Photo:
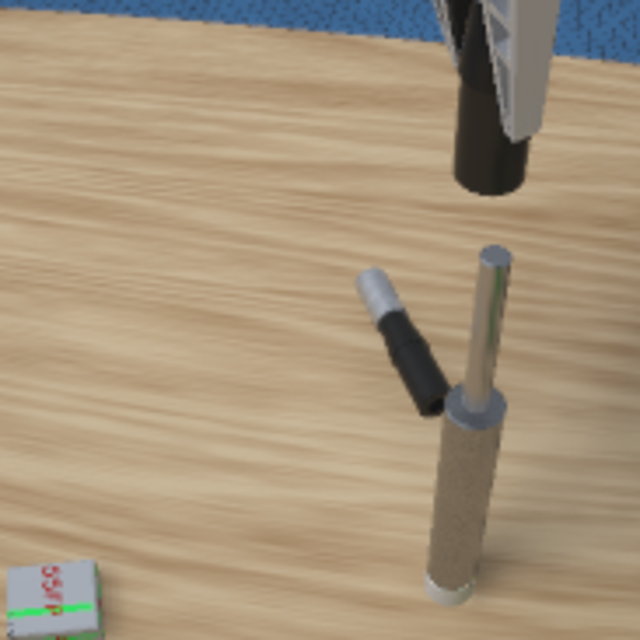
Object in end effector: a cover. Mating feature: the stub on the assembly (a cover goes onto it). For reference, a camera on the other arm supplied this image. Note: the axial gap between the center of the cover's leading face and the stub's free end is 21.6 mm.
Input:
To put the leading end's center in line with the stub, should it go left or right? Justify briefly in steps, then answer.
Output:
Leading end at x=489, y=172, stub at x=496, y=254
Gap along the axis ≈ 21.6 mm
Pushed straight on, it lands at x=479, y=257
Its miss has a component of 16.3 px left
Scale that way ≈ 5.15 px/mm
Offset = 16.3 / 5.15 = 3.2 mm
Answer: right
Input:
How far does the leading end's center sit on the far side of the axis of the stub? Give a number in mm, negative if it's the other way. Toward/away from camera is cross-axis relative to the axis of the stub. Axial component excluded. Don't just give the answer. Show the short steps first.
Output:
Leading end at x=489, y=172, stub at x=496, y=254
Gap along the axis ≈ 21.6 mm
Pushed straight on, it lands at x=479, y=257
Its miss has a component of 4.2 px towards the camera
Scale that way ≈ 3.64 px/mm
Offset = 4.2 / 3.64 = 1.2 mm
Answer: -1.2
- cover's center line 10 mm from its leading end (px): x=493, y=129
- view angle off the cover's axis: 49 deg
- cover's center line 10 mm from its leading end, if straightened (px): x=494, y=129
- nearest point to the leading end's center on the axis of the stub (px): x=507, y=170
